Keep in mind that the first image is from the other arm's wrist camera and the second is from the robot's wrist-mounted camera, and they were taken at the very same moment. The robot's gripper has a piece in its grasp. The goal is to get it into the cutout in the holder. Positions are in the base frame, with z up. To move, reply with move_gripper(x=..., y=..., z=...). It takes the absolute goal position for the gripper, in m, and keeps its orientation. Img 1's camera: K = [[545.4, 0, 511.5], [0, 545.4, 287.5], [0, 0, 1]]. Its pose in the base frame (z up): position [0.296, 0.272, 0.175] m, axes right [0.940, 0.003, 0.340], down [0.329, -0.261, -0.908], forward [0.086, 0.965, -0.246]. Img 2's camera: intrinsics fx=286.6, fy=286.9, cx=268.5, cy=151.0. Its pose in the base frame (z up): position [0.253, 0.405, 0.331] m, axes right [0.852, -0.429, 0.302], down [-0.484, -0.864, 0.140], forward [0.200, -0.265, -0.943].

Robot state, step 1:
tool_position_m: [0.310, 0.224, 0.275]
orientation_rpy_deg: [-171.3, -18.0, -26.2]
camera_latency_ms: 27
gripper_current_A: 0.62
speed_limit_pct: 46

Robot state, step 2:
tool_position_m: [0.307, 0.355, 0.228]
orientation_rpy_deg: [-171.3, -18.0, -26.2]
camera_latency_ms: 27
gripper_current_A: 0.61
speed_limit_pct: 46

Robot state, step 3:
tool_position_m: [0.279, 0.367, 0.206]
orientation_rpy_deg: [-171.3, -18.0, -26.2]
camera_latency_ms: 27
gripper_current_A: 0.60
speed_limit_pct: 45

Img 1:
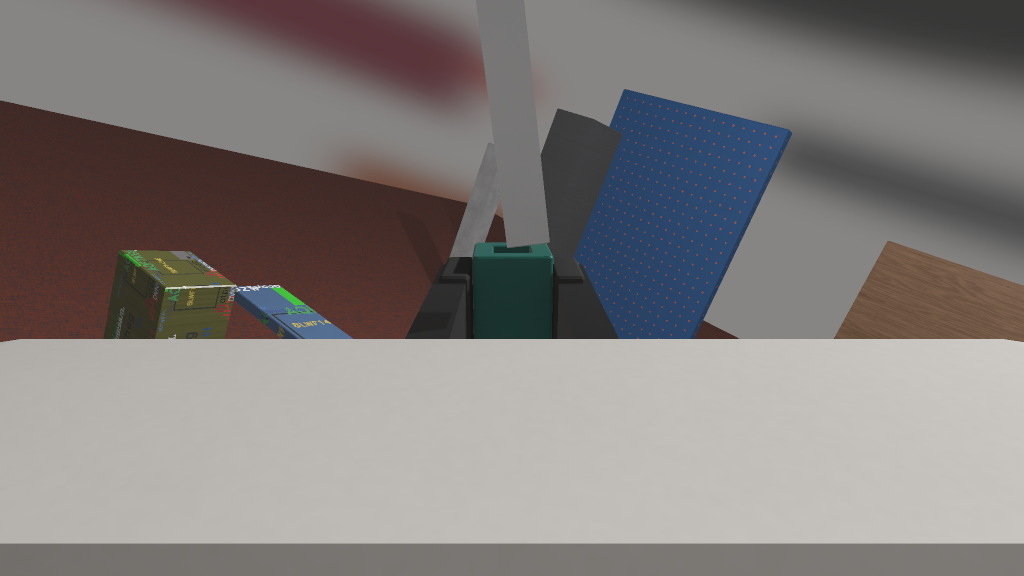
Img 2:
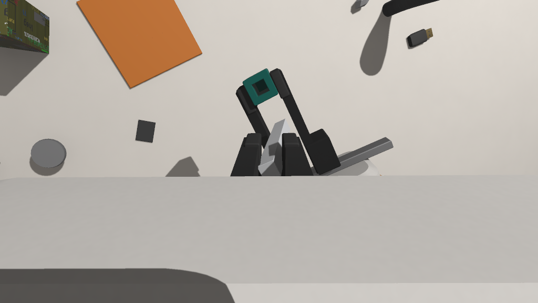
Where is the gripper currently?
[0.279, 0.367, 0.206]
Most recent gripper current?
0.60 A
